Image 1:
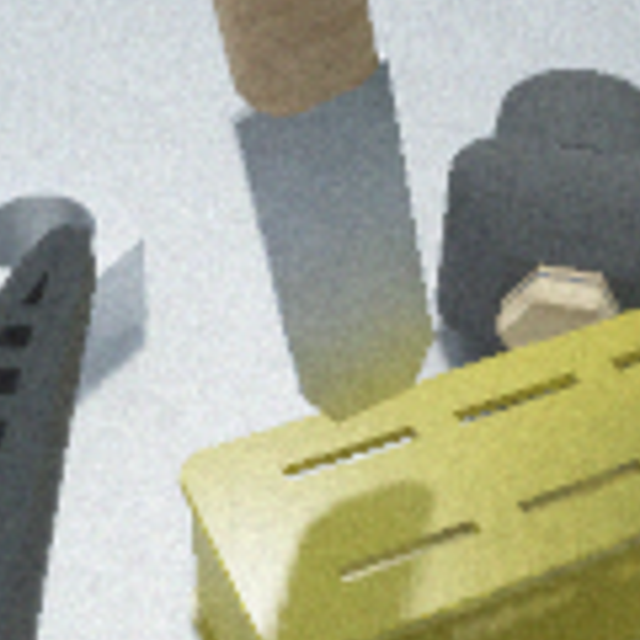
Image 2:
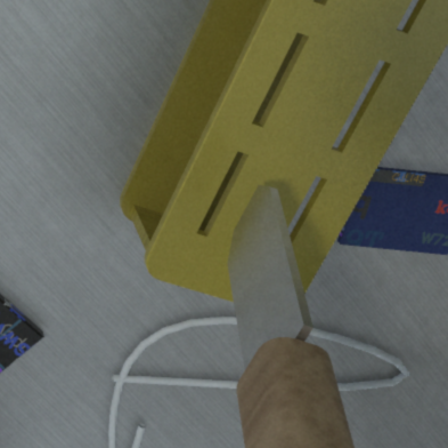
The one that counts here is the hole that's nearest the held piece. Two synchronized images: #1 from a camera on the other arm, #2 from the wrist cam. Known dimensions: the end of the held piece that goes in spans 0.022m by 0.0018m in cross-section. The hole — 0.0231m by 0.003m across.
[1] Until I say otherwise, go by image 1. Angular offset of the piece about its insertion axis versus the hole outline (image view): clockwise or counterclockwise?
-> counterclockwise
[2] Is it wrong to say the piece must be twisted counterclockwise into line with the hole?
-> Yes
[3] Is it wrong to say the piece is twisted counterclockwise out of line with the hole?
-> No
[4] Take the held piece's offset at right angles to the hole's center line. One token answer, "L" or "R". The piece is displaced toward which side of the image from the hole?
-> R
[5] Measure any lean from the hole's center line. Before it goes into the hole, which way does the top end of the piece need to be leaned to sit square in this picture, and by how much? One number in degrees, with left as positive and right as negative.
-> -11°
